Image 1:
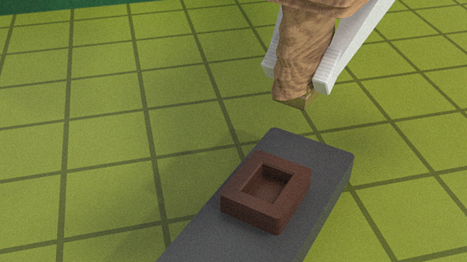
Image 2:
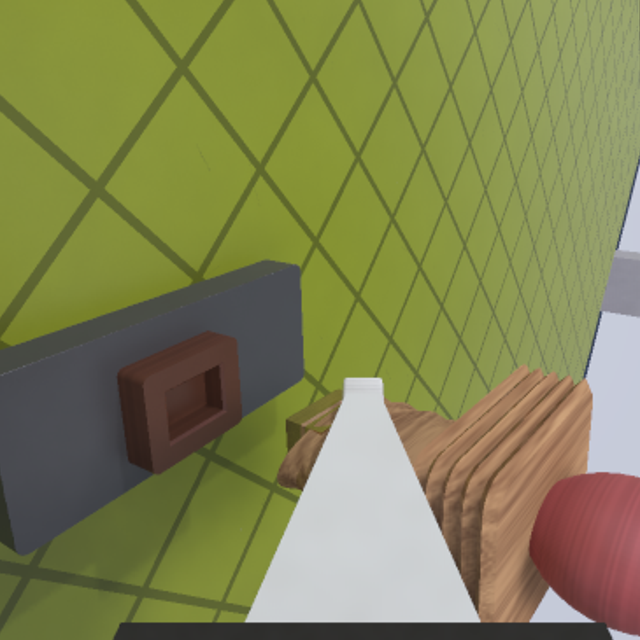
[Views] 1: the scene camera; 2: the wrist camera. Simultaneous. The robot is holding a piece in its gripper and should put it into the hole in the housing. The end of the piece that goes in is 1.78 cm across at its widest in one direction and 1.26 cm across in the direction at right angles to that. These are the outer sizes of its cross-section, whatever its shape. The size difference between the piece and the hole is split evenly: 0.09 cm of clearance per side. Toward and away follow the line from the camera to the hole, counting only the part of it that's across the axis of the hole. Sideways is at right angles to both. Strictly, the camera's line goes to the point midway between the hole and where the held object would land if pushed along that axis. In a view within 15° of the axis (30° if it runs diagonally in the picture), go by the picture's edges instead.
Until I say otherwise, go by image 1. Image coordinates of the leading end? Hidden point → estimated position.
[297, 95]
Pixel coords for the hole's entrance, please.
[267, 181]
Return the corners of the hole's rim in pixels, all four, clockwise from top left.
[262, 162], [292, 173], [271, 202], [240, 189]
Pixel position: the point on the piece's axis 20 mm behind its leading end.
[306, 45]
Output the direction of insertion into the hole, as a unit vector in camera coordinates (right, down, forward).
[0.00, 0.79, 0.62]
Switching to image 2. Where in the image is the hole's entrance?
[197, 402]
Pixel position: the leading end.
[312, 427]
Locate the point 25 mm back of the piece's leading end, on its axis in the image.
[405, 463]
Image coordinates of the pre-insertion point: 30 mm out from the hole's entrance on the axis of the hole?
[283, 432]
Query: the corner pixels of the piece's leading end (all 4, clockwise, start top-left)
[285, 418], [335, 390], [337, 435], [288, 468]
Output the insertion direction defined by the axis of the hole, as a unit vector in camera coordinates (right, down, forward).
[-0.85, -0.14, 0.51]
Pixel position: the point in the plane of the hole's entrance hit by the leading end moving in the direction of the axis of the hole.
[180, 383]
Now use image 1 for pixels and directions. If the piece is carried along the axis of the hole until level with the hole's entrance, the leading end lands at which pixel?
[289, 180]
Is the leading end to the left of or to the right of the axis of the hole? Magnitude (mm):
9 mm right
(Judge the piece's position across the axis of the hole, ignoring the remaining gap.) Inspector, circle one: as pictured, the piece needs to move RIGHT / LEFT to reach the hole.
Left
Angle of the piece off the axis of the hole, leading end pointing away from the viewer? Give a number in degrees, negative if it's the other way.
-4.1
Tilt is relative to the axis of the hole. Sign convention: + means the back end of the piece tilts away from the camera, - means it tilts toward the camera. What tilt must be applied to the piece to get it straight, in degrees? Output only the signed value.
-4.1
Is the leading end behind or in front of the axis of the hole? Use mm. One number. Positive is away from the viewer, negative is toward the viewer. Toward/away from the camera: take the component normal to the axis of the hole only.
2
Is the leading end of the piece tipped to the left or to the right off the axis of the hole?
Left
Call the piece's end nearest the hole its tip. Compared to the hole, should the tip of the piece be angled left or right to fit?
Right.
